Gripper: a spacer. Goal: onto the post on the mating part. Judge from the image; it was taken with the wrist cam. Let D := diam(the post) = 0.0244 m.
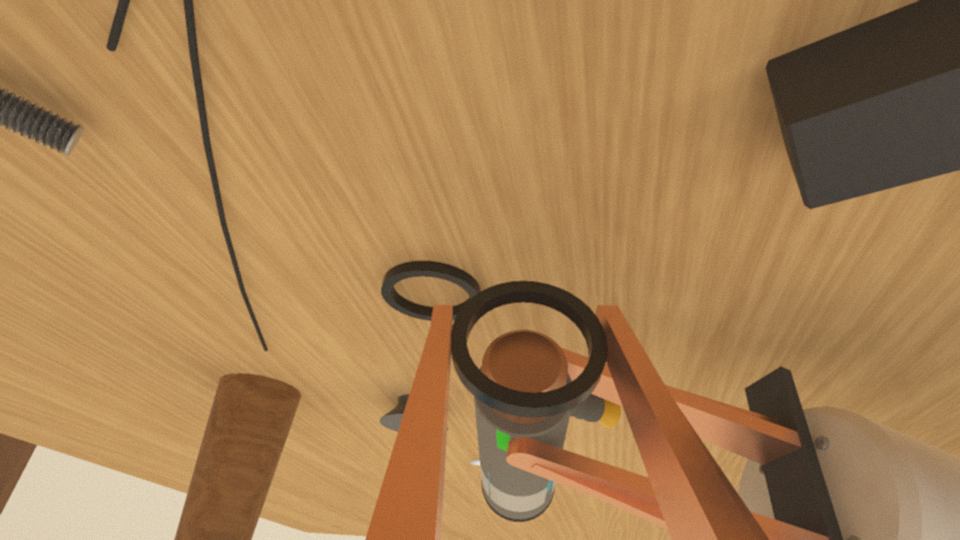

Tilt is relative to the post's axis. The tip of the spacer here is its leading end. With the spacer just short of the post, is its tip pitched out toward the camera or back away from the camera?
Out toward the camera
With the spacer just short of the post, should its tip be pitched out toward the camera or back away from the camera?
Back away from the camera
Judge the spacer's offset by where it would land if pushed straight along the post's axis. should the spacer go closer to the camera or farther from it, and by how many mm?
farther from the camera, 1.6 mm
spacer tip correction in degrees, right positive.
2.5
